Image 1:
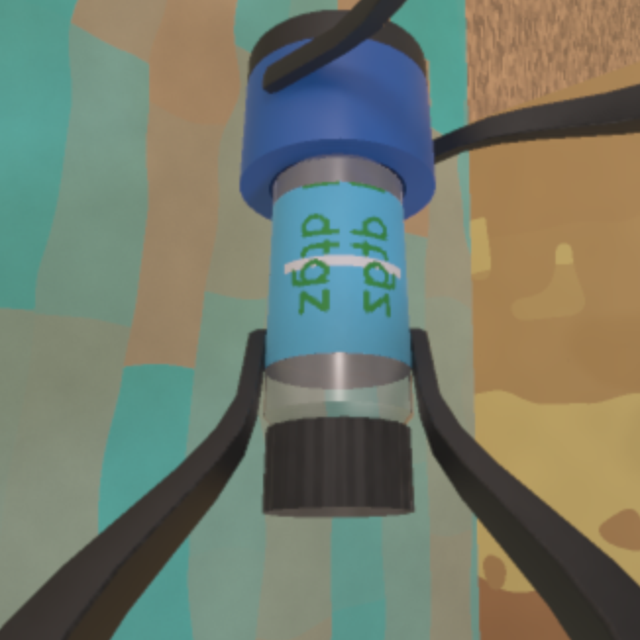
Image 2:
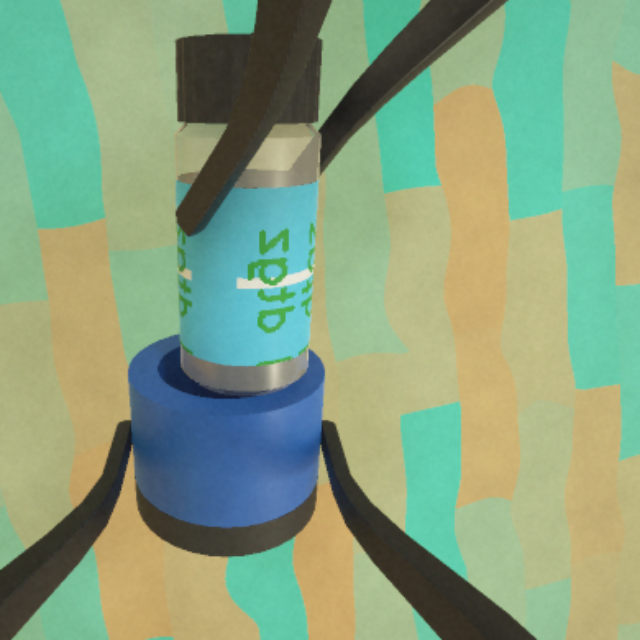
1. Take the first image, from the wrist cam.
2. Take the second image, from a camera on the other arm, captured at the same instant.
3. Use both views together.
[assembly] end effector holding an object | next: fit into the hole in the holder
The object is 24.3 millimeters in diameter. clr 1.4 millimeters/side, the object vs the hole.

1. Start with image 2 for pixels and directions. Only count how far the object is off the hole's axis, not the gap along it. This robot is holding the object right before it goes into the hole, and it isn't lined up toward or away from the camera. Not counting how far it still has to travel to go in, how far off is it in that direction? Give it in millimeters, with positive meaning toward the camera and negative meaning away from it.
+2.7 mm
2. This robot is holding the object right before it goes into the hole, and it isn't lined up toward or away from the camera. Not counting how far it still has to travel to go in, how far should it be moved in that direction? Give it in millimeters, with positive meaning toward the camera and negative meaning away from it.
-2.7 mm
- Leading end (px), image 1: [337, 181]
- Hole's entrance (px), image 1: [337, 191]
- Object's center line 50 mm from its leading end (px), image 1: [338, 458]
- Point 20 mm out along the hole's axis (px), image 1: [338, 287]
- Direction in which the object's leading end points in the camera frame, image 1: [-0.01, -0.87, 0.49]
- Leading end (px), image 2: [243, 370]
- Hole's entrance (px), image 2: [226, 365]
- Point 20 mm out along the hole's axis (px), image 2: [226, 267]
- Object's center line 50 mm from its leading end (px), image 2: [247, 93]
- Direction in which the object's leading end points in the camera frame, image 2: [0.00, 0.93, 0.36]
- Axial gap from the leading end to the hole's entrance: 0.2 mm
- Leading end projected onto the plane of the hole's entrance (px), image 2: [243, 371]
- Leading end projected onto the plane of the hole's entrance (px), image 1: [337, 180]
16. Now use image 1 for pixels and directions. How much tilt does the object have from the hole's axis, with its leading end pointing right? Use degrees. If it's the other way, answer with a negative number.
0
